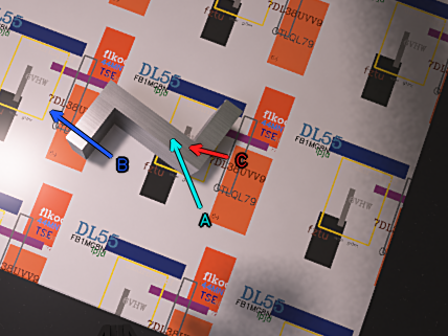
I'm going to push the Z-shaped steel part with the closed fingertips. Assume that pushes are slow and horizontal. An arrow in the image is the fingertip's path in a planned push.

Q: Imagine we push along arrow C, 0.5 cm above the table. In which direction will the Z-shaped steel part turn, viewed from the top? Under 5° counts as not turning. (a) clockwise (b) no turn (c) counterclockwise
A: b
